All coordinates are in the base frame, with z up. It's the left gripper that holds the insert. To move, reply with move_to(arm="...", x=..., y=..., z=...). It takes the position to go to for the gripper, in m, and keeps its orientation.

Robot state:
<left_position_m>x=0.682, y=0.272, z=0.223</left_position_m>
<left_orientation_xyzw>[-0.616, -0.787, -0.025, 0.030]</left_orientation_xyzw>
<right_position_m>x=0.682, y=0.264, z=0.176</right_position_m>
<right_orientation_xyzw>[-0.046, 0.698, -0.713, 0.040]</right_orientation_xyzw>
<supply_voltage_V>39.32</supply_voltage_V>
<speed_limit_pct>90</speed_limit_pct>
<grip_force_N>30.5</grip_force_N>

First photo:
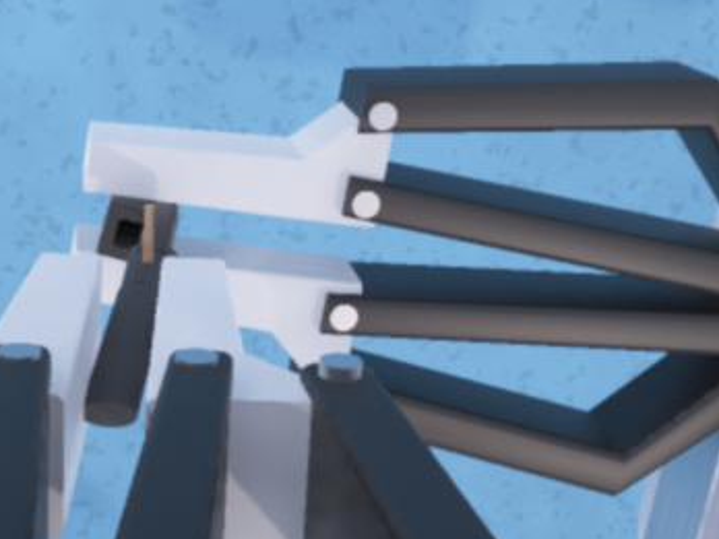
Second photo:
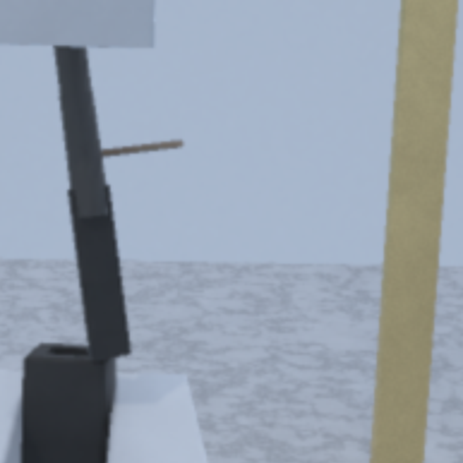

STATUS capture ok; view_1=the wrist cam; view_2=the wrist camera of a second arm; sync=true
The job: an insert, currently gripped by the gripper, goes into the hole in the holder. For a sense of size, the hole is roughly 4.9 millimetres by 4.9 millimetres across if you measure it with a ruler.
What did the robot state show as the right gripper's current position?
x=0.682, y=0.264, z=0.176
